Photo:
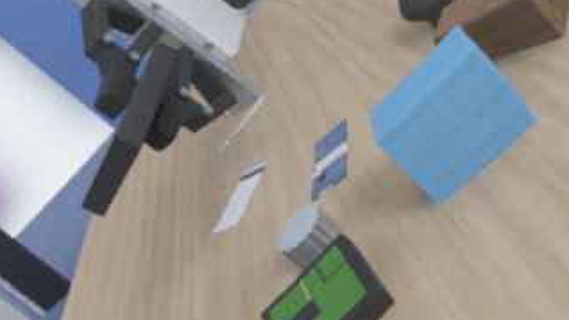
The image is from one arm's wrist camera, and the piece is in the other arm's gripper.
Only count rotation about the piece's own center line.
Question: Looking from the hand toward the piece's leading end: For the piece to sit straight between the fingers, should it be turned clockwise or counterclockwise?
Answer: Counterclockwise
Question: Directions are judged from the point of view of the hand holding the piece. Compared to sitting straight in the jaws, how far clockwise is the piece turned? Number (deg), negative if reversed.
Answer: 15.9
